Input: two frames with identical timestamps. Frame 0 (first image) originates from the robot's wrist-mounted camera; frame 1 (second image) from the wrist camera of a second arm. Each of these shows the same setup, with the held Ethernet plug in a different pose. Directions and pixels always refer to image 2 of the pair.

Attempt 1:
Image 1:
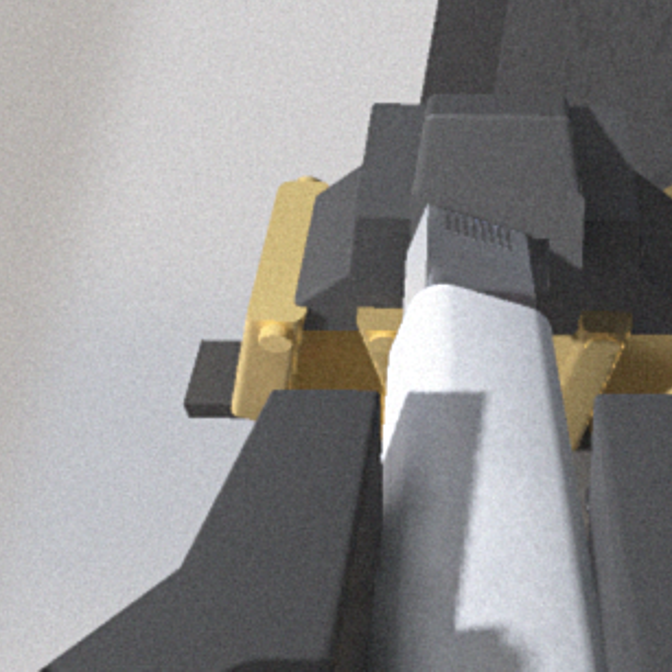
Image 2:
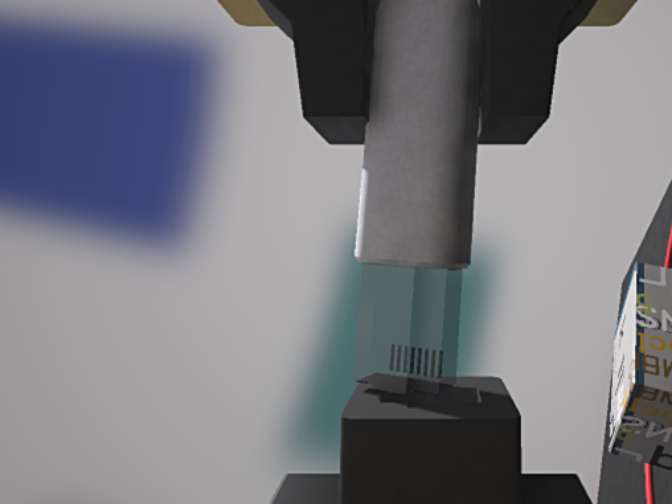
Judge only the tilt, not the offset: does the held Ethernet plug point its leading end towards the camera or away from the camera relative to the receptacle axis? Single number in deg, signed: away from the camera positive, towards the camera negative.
0.0
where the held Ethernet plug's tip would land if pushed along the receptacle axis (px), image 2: (404, 387)

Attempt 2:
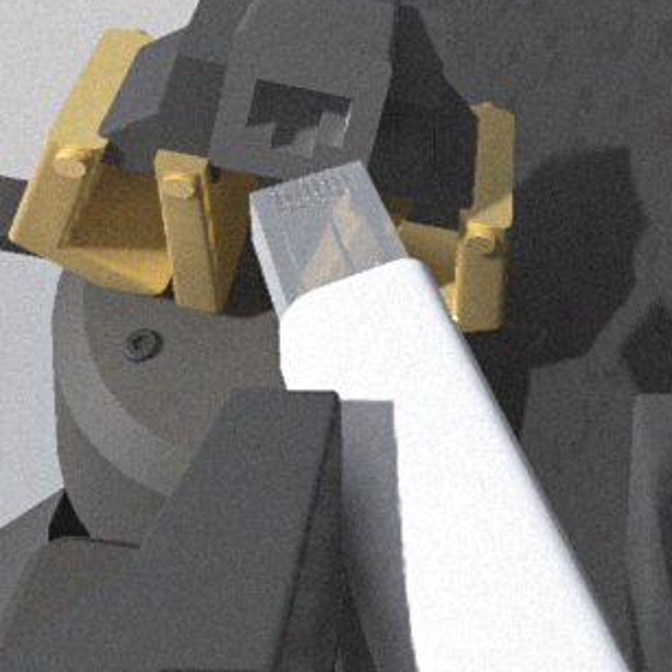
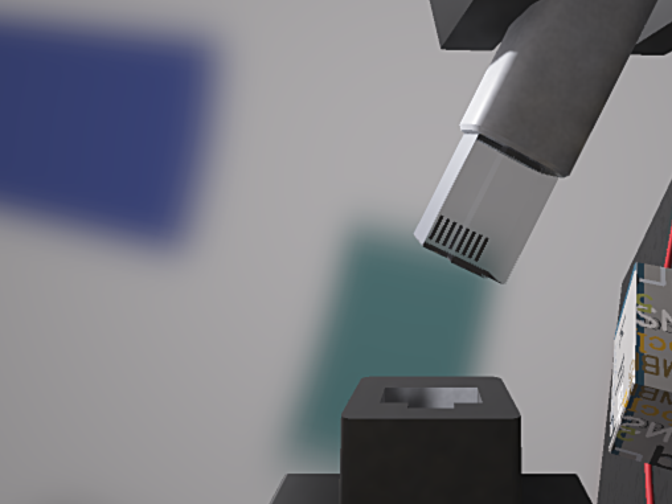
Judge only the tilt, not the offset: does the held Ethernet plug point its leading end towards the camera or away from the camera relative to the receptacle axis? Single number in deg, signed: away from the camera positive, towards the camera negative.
+6.8
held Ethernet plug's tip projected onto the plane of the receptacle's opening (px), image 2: (458, 394)

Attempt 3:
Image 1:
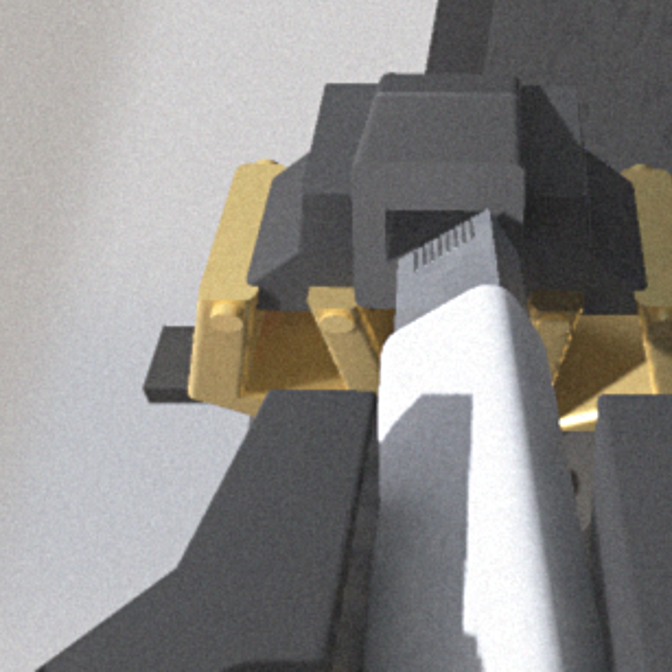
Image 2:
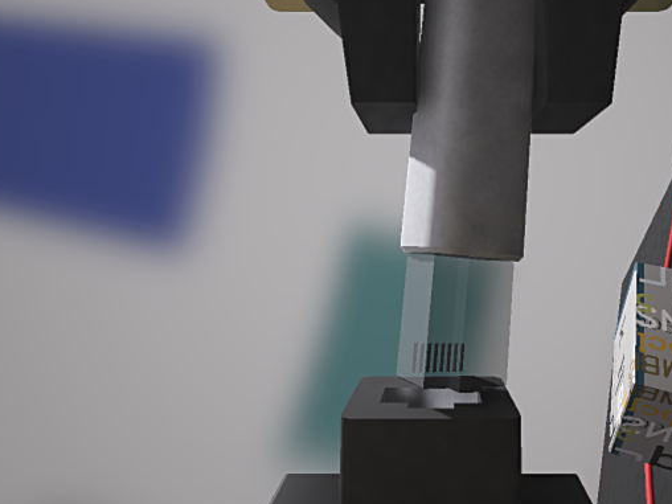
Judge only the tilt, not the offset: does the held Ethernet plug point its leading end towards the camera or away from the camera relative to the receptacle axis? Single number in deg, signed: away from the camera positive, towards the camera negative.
-2.2
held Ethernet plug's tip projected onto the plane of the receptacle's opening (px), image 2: (451, 396)

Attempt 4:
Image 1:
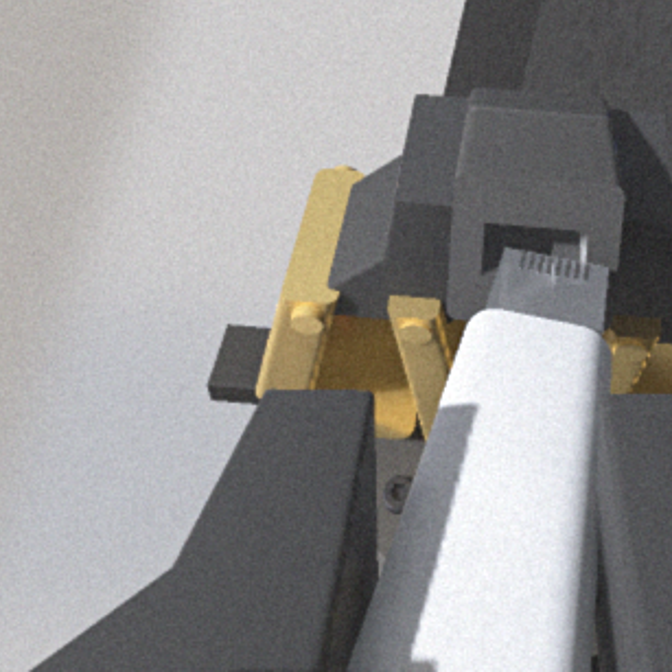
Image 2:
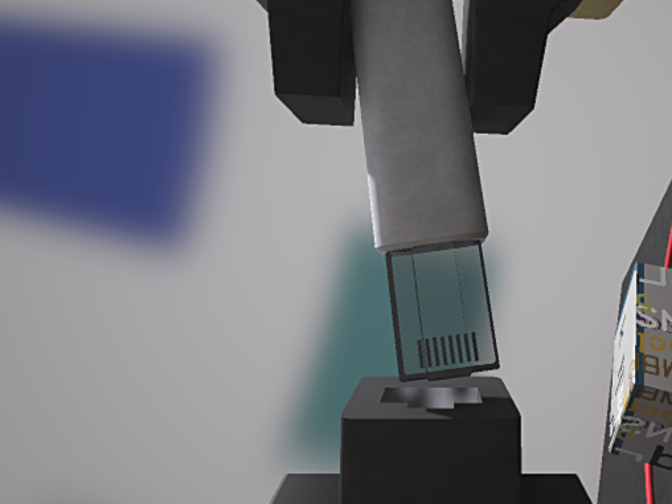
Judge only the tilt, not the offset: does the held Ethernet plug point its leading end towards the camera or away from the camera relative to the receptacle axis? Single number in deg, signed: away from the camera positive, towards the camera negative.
-5.1
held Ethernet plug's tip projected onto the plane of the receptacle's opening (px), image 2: (450, 397)

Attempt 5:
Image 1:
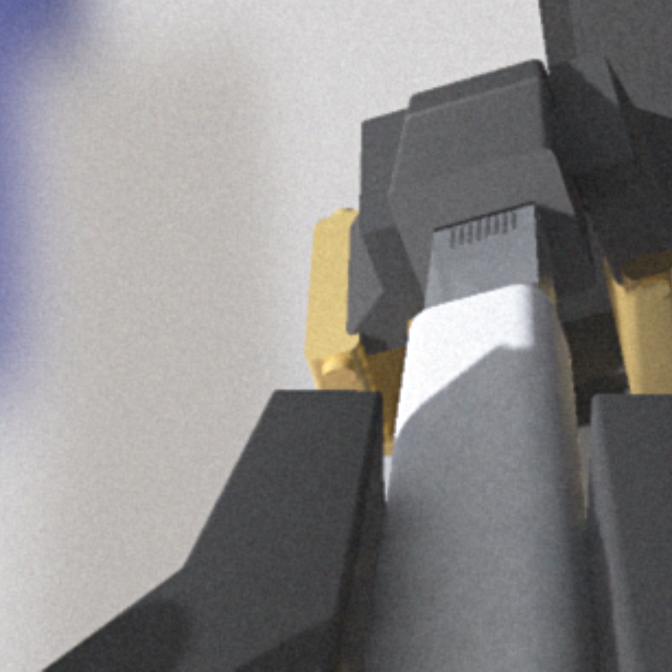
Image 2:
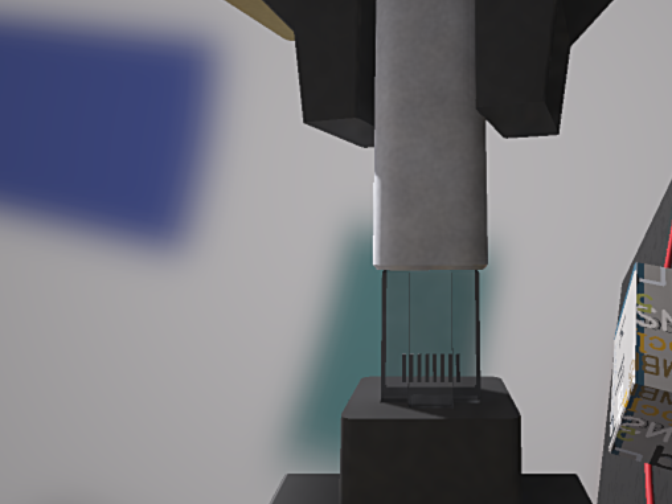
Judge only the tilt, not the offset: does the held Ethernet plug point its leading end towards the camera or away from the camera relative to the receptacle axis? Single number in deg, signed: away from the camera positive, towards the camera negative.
0.0
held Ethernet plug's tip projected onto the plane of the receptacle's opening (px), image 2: (430, 394)
